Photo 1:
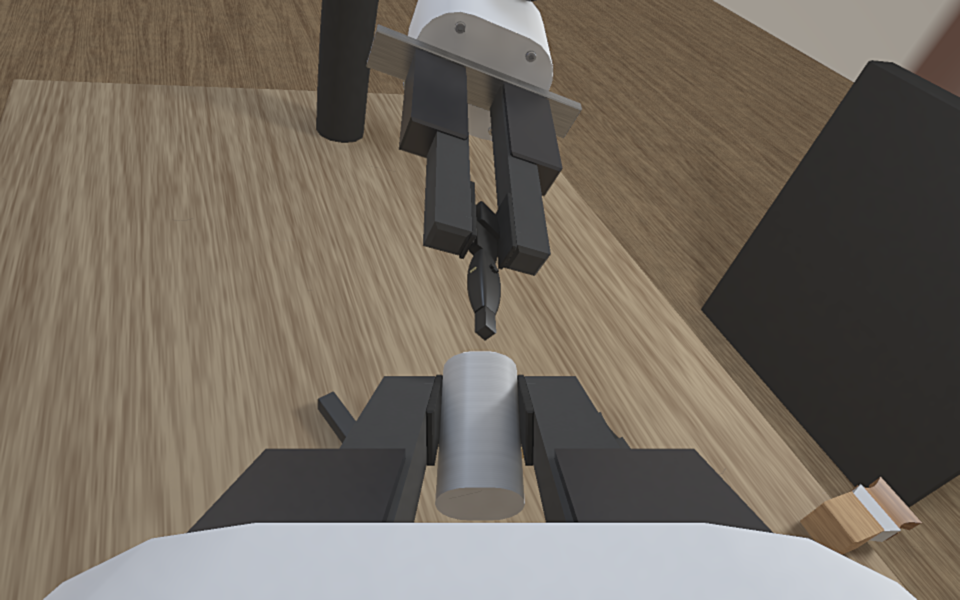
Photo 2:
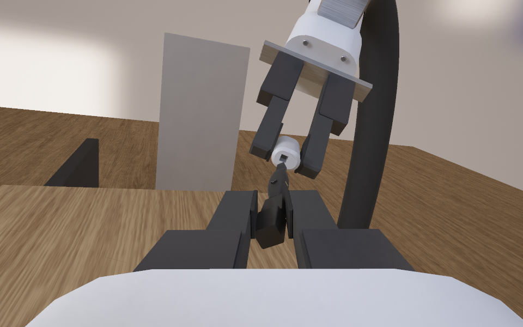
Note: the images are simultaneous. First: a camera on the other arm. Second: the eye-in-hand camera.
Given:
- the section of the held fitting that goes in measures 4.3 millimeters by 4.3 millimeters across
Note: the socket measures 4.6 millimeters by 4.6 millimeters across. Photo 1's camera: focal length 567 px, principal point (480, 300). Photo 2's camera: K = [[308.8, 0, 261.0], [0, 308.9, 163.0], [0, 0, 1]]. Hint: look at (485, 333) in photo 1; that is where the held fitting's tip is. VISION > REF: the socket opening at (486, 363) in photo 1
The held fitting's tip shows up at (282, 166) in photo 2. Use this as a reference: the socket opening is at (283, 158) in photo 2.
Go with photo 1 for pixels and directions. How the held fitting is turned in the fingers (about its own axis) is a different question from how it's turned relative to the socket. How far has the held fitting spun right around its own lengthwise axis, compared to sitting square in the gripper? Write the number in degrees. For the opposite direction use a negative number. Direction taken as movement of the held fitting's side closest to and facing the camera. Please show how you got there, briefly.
Across its tip, its midline runs from (479, 337) to (491, 329)
Square in the fingers, that would run from (482, 338) to (488, 327)
So it's rolled about 26° right
Answer: 26
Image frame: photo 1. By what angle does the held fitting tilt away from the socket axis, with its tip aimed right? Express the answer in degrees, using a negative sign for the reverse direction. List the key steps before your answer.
Tip at (485, 333)
50 mm back along its center line: (482, 242)
If it were straight, that would be at (484, 226)
The difference has a component of 2.3 px left
At about 2.88 px/mm, that's 2.3 / 2.88 = 0.8 mm
Its tail end leans asin(0.8 / 50) = 1° that way, so its tip points right
Answer: 1
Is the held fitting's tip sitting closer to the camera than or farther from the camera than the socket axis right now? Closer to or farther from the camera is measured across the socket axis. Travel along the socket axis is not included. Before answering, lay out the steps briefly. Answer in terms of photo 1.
Photo 1: tip at (485, 333), socket at (486, 363)
Photo 2: tip at (282, 166), socket at (283, 158)
Let g be the gap along the axis, d the offset away from photo 1's camera, and s the offset to the right in photo 1
s ≈ 0.0 mm
In photo 1 it looks 8.6 mm out along the axis: 0.77 g - 0.64 d = 8.6
In photo 2 it looks 4.6 mm out along the axis: 0.27 g + 0.93 d - 0.27 s = 4.6
Solving: g = 12.3 mm, d = 1.4 mm
Answer: Farther
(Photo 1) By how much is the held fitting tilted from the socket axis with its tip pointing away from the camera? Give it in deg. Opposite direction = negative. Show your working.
Tip at (485, 333)
50 mm back along its center line: (482, 242)
If it were straight, that would be at (484, 226)
The difference has a component of 15.2 px farther from the camera
At about 2.32 px/mm, that's 15.2 / 2.32 = 6.6 mm
Its tail end leans asin(6.6 / 50) = 8° that way, so its tip points closer to the camera
Answer: -8
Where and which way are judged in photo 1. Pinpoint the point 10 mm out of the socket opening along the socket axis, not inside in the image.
(485, 335)
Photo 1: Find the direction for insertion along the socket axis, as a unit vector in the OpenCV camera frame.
[0.00, 0.69, -0.73]
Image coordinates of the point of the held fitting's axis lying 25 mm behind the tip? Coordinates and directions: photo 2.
(278, 185)
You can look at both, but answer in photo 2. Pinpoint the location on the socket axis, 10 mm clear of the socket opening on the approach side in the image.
(283, 163)
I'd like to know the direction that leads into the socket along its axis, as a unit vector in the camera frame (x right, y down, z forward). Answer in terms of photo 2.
[0.10, -0.28, 0.95]
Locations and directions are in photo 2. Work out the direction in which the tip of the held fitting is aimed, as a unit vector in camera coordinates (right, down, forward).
[0.14, -0.40, 0.91]
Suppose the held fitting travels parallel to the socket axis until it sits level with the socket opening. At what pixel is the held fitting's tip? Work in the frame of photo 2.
(282, 160)
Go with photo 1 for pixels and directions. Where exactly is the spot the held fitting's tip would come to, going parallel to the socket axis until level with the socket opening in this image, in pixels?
(485, 367)
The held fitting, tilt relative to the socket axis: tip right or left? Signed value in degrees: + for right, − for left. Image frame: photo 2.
1
